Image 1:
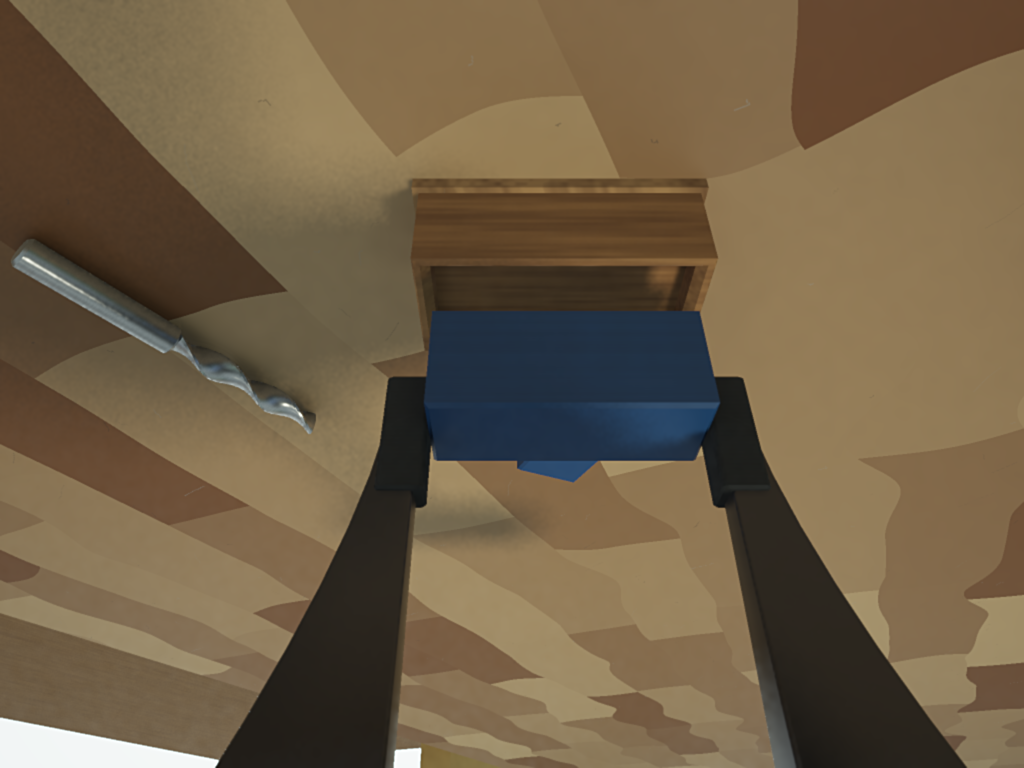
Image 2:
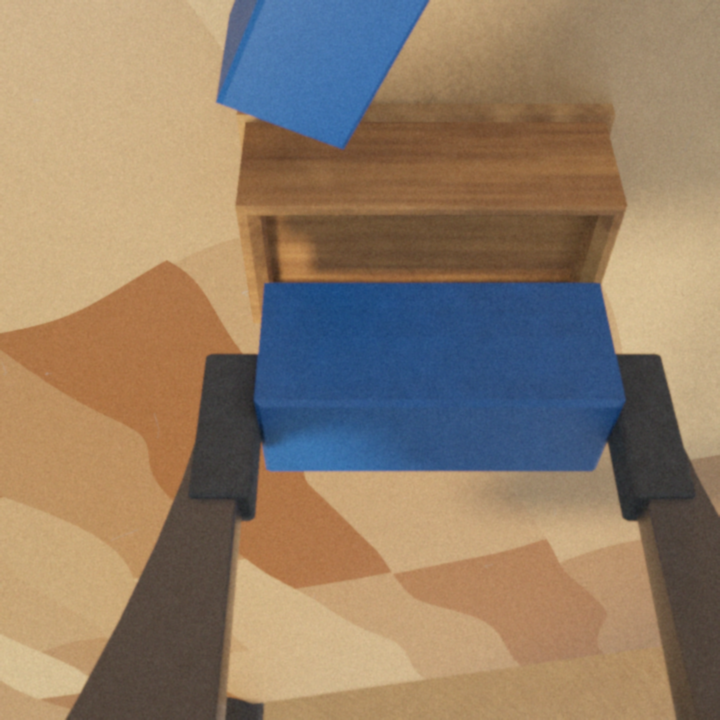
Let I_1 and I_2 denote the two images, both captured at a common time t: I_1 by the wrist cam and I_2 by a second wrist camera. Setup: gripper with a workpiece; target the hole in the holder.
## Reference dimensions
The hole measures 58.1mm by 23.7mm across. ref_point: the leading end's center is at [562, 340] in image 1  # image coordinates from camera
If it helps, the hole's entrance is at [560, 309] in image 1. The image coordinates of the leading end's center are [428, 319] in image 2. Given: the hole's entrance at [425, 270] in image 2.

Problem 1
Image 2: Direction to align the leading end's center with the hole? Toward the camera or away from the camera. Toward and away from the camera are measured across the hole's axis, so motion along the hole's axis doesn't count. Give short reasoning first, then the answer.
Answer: Image 2: leading end at [428, 319], hole at [425, 270]
Image 1: leading end at [562, 340], hole at [560, 309]
Let g be the gap along the axis, d the offset away from image 2's camera, and s the offset to the right in image 2
s ≈ -0.1 mm
In image 2 it looks 8.5 mm out along the axis: 0.74 g + 0.67 d = 8.5
In image 1 it looks 6.9 mm out along the axis: 0.74 g - 0.68 d = 6.9
Solving: g = 10.4 mm, d = 1.2 mm
Answer: toward
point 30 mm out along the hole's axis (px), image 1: [566, 417]
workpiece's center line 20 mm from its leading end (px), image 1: [567, 416]
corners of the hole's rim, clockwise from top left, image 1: [429, 272], [697, 272], [675, 342], [438, 342]
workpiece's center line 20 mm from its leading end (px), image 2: [433, 415]
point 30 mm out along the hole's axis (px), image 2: [434, 409]
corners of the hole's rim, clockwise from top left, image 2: [259, 223], [600, 223], [573, 312], [270, 312]
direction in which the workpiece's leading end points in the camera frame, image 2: [0.00, -0.80, 0.60]
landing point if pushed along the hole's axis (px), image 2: [425, 275]
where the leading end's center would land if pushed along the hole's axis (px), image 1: [560, 305]
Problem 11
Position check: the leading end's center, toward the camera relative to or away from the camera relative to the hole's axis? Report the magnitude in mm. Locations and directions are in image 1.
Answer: toward, 1.2 mm
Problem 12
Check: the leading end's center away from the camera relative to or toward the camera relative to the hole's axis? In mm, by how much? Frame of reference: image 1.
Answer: toward, 1.2 mm
